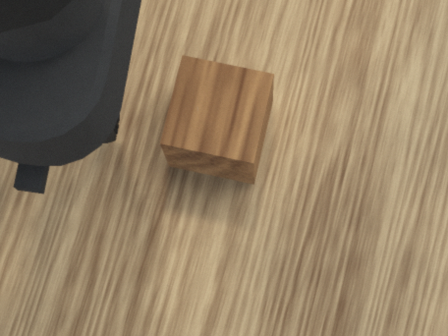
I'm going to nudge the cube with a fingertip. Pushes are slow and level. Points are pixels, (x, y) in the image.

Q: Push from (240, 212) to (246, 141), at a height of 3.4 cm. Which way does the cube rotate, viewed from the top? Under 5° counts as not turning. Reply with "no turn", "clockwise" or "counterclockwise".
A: counterclockwise

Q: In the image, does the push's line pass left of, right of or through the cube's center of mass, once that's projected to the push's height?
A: Right of it

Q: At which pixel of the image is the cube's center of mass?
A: (219, 121)

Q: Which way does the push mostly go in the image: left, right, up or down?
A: up
